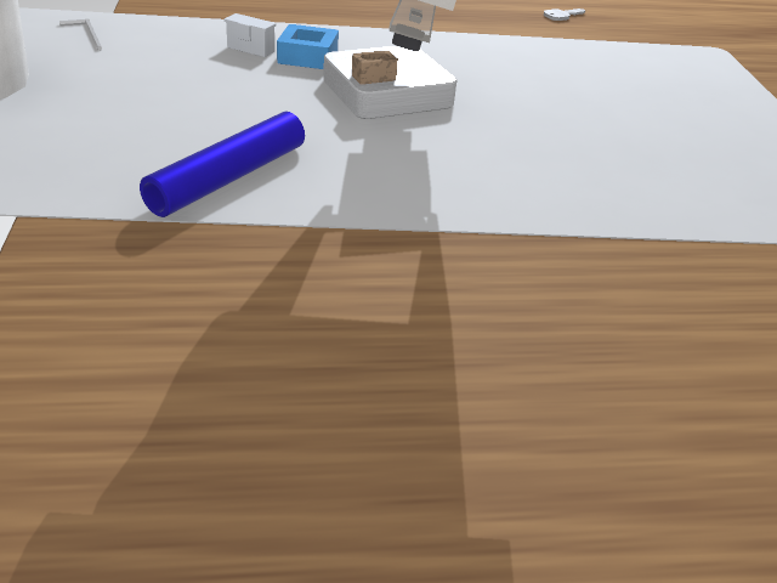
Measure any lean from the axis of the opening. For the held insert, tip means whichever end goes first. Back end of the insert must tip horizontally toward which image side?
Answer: Left
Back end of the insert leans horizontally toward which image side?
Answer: Right
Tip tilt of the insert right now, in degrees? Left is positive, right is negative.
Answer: +11.8°
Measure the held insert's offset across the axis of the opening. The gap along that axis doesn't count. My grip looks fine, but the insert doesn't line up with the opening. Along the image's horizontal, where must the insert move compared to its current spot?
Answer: To the left of it.
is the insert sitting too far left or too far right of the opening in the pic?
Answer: too far right
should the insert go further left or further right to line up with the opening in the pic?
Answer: further left
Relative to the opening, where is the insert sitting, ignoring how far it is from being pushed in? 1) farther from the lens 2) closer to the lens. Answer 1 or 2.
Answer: 1
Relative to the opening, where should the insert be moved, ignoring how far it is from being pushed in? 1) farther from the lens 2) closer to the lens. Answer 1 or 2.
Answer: 2
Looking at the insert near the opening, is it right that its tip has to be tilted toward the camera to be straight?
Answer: No
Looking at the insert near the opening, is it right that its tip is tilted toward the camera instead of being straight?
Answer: Yes
